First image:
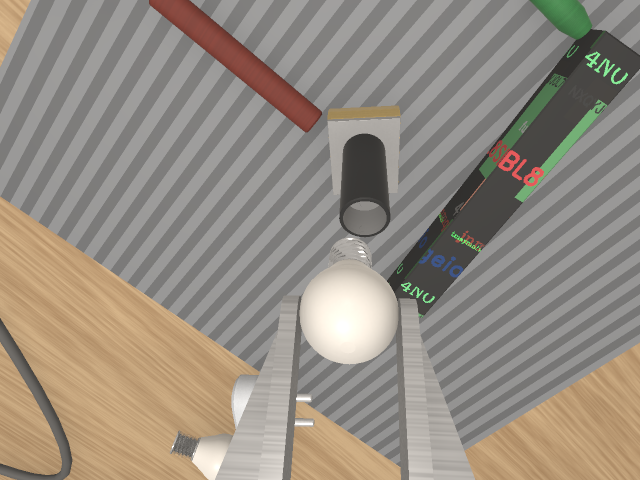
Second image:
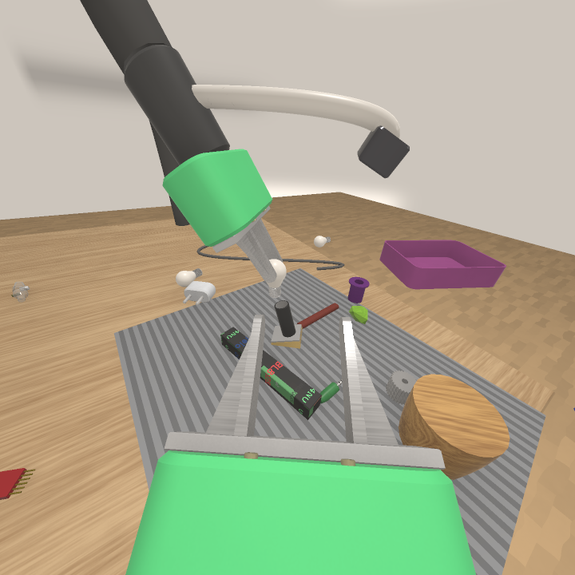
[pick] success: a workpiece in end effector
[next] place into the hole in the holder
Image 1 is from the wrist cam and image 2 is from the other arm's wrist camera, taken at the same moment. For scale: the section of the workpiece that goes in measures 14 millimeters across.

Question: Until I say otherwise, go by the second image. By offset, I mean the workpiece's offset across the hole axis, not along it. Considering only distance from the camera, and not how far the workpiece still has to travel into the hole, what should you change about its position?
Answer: Move it closer to the camera

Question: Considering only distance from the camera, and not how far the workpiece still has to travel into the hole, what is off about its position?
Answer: It is too far from the camera

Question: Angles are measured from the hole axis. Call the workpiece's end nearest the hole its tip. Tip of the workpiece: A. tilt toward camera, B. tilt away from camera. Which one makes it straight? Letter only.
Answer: A

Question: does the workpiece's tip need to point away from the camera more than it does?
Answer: no

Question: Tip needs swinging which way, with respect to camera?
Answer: Toward the camera.

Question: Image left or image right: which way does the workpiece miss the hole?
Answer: Image left

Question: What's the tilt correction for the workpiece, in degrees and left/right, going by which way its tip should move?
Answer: 10° right

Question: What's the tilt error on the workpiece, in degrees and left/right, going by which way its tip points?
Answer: 10° left

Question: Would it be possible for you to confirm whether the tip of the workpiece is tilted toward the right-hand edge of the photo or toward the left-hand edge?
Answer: It is tilted toward the left-hand edge.
